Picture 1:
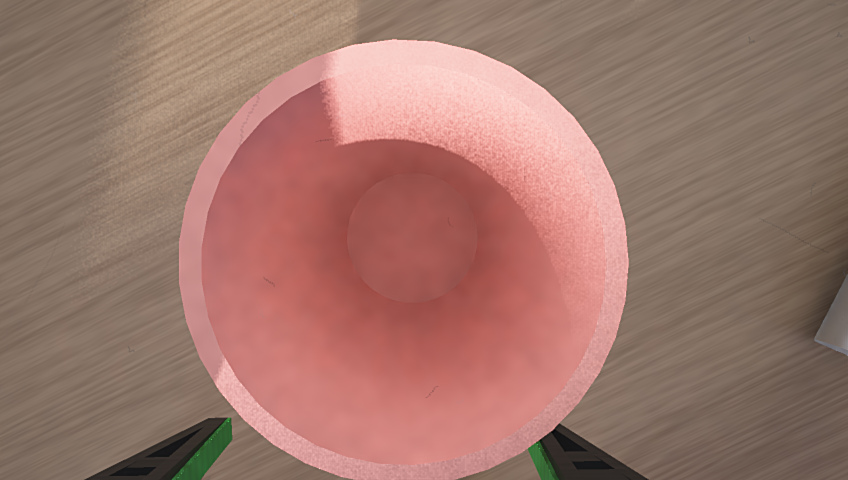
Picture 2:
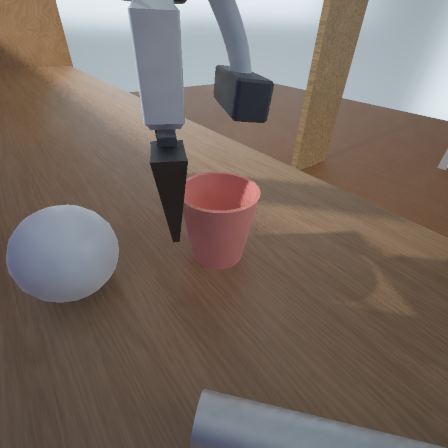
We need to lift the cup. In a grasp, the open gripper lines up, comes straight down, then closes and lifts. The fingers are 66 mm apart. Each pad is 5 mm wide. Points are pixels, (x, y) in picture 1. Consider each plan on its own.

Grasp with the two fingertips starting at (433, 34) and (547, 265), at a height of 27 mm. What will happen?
A finger hits the cup on the way in.

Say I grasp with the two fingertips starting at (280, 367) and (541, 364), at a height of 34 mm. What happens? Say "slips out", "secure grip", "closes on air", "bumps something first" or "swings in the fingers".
slips out
